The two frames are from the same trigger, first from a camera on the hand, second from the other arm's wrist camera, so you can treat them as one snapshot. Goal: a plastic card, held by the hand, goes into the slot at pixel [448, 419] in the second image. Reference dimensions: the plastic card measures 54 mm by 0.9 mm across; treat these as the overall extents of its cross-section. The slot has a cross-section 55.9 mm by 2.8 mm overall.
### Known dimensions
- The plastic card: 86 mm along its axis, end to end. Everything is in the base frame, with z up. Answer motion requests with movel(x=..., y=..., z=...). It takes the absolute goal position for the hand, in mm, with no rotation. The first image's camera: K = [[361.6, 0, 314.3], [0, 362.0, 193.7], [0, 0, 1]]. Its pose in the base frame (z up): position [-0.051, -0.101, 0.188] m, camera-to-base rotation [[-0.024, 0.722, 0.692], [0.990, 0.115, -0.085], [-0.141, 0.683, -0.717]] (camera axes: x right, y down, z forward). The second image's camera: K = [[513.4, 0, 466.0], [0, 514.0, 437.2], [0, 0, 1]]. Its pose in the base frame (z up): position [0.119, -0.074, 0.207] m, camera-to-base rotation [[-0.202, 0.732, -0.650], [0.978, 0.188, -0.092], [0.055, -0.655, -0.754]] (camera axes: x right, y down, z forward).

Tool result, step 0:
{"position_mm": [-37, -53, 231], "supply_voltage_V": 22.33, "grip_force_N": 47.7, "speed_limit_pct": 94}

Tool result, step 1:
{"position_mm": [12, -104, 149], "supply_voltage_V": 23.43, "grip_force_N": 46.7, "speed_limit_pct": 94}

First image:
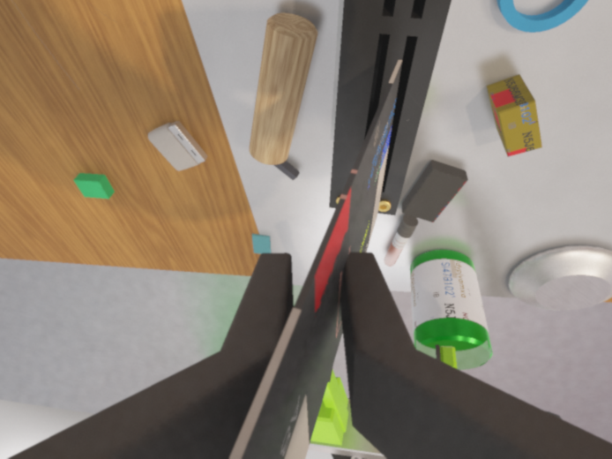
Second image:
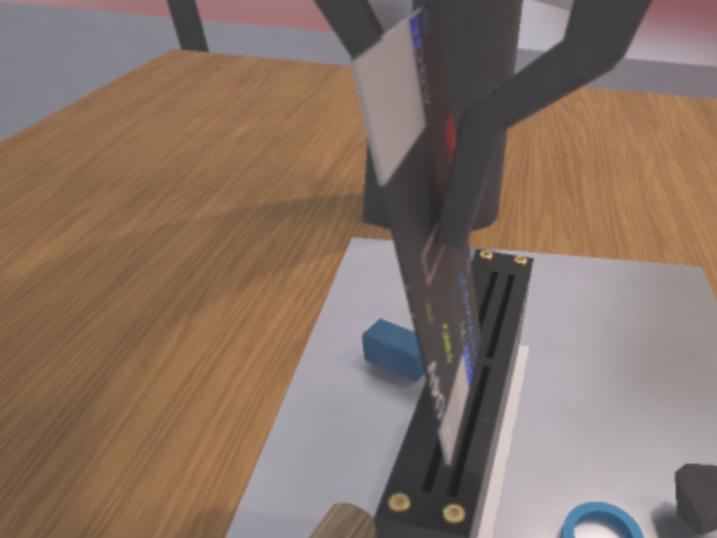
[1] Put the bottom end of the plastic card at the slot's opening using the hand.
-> movel(x=12, y=-109, z=137)

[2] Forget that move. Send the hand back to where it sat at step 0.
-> movel(x=-37, y=-53, z=231)
